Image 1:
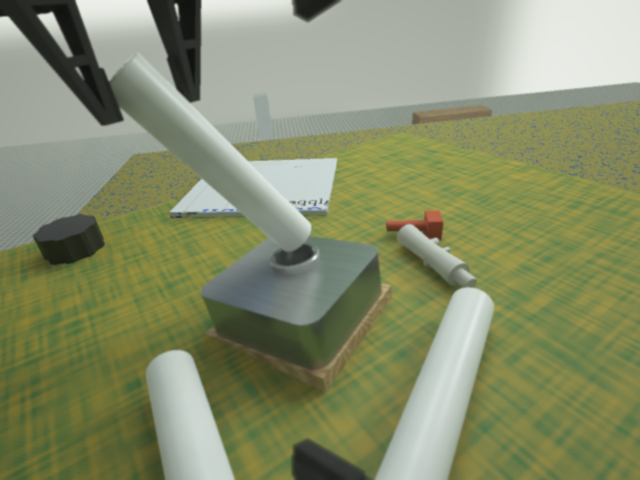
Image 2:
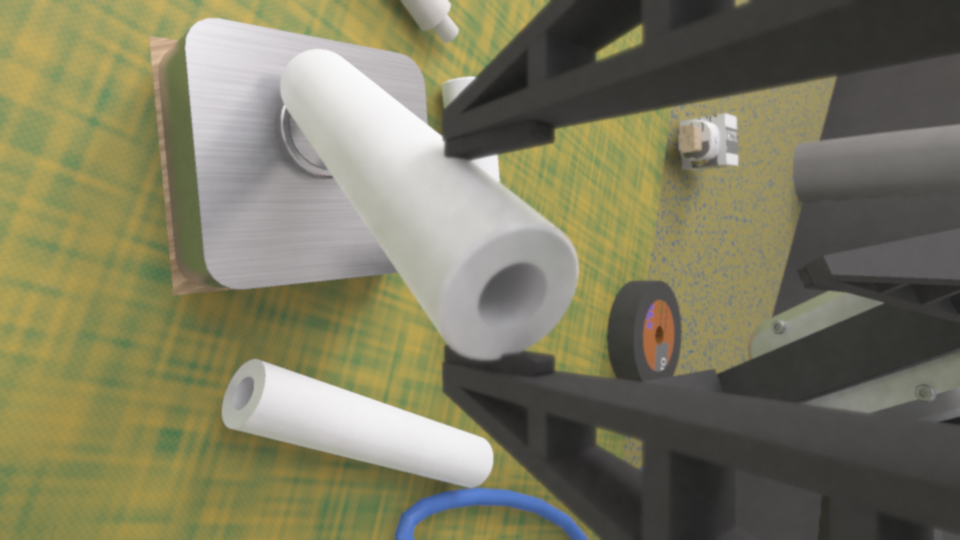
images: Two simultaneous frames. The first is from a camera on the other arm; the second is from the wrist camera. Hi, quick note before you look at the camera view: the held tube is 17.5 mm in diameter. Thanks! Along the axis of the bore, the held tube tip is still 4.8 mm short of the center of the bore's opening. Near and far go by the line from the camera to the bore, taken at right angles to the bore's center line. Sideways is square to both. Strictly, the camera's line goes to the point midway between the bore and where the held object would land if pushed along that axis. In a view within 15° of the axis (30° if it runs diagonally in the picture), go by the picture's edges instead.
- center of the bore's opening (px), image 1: (293, 254)
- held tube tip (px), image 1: (296, 235)
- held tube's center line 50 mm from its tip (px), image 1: (217, 162)
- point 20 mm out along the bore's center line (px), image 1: (284, 214)
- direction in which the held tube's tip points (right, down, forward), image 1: [0.58, 0.56, 0.59]
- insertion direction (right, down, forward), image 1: [0.17, 0.87, 0.46]
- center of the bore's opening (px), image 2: (327, 130)
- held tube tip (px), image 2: (319, 89)
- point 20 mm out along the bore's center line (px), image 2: (371, 114)
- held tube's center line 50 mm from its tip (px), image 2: (388, 162)
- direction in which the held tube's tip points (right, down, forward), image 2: [-0.44, -0.47, 0.76]
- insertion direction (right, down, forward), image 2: [-0.67, 0.00, 0.74]
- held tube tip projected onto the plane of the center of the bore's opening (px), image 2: (310, 93)
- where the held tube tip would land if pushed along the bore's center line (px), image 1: (298, 244)
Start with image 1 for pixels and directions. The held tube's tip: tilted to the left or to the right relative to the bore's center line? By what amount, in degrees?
right, 28°
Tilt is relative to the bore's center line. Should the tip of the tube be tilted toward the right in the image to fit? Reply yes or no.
no
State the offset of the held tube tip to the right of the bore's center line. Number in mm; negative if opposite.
3
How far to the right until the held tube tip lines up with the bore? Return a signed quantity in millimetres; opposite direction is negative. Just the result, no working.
-3
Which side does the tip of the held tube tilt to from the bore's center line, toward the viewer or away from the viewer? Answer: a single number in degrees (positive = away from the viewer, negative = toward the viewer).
12
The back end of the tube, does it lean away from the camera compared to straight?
No
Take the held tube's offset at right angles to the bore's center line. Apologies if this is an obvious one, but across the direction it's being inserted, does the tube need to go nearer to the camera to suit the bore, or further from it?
nearer
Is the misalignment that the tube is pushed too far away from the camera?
Yes
